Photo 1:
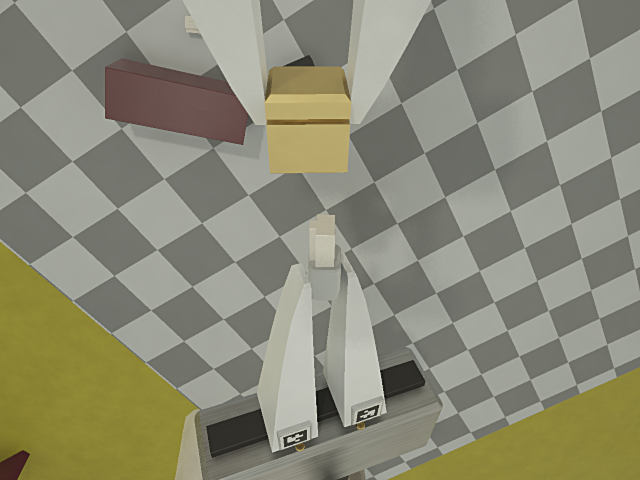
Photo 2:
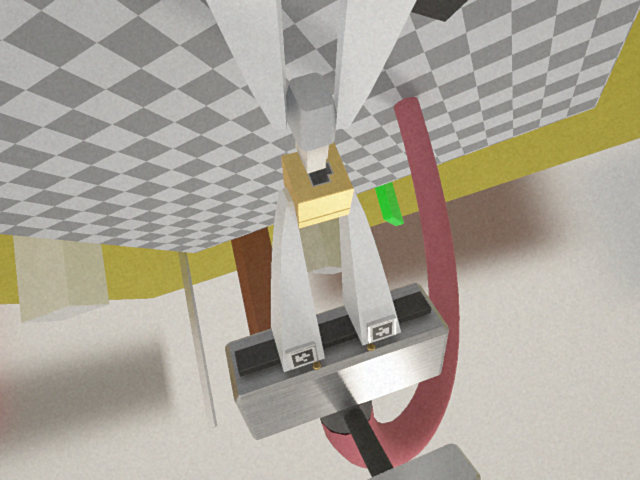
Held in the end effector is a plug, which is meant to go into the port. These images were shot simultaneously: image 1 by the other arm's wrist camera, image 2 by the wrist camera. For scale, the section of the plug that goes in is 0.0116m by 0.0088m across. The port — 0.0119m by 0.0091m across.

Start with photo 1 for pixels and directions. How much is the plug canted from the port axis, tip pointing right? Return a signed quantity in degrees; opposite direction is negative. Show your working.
Tip at (325, 224)
30 mm back along its center line: (324, 284)
If it were straight, that would be at (324, 284)
The difference has a component of 0.0 px left
At about 2.57 px/mm, that's 0.0 / 2.57 = 0.0 mm
Its rear end leans asin(0.0 / 30) = 0° that way
Final answer: 0

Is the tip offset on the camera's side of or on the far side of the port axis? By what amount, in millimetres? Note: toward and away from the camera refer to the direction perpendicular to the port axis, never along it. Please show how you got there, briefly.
Photo 1: tip at (325, 224), port at (308, 153)
Photo 2: tip at (310, 157), port at (316, 171)
Let g be the gap along the axis, d the offset away from photo 1's camera, and s the offset to the right in photo 1
s ≈ 6.0 mm
In photo 1 it looks 24.0 mm out along the axis: 0.87 g - 0.5 d + 0.01 s = 24.0
In photo 2 it looks 4.6 mm out along the axis: 0.54 g + 0.77 d - 0.32 s = 4.6
Solving: g = 23.1 mm, d = -7.7 mm
Final answer: Camera's side, 7.7 mm

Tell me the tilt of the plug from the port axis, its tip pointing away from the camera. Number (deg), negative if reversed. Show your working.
Tip at (325, 224)
30 mm back along its center line: (324, 284)
If it were straight, that would be at (324, 284)
The difference has a component of 0.0 px away from the camera
At about 1.89 px/mm, that's 0.0 / 1.89 = 0.0 mm
Its rear end leans asin(0.0 / 30) = 0° that way
Final answer: 0
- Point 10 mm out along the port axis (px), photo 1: (308, 179)
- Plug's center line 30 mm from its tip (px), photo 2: (311, 96)
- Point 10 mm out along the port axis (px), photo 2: (317, 157)
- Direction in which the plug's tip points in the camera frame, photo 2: [-0.03, 0.41, 0.91]
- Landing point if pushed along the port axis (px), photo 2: (309, 191)
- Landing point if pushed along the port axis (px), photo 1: (326, 166)
